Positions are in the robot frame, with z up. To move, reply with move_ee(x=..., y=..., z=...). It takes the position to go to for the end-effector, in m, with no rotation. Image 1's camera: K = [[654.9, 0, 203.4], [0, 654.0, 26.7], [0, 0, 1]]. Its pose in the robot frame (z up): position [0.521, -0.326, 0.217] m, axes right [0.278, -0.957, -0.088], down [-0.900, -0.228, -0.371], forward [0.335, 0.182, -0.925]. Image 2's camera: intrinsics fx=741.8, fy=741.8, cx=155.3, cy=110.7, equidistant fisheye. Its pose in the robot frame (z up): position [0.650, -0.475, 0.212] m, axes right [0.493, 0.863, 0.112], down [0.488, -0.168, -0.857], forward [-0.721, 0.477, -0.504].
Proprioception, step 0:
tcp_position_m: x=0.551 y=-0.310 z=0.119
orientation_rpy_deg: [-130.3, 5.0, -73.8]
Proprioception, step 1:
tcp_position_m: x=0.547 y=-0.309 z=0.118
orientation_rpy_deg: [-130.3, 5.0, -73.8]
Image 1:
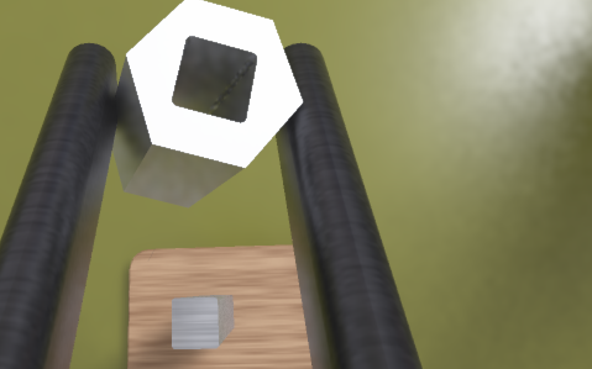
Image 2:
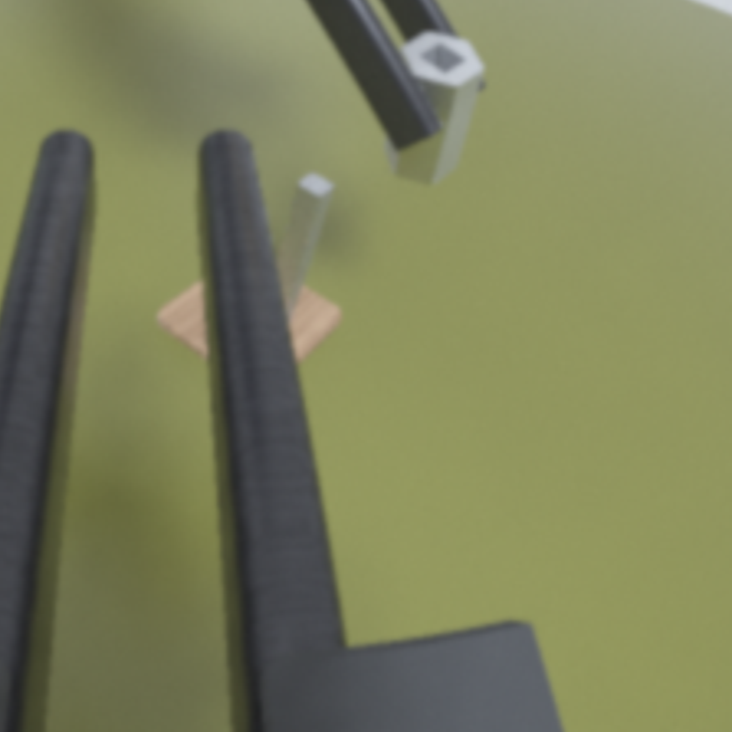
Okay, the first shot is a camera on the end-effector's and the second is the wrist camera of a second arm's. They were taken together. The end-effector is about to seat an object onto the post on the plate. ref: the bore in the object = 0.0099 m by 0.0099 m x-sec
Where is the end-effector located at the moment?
x=0.547 y=-0.309 z=0.118
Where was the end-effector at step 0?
x=0.551 y=-0.310 z=0.119
